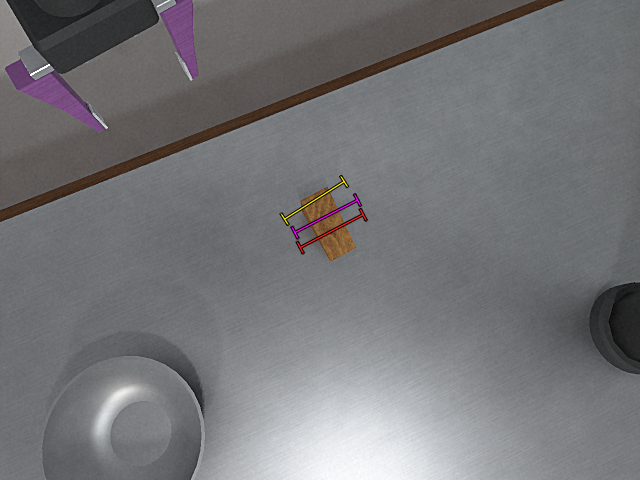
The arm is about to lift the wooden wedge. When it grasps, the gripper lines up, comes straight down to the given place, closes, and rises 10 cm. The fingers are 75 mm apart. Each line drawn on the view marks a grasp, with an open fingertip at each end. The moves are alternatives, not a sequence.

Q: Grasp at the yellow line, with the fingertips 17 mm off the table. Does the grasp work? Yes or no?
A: Yes

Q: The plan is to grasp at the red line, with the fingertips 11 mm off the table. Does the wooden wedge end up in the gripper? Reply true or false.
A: true
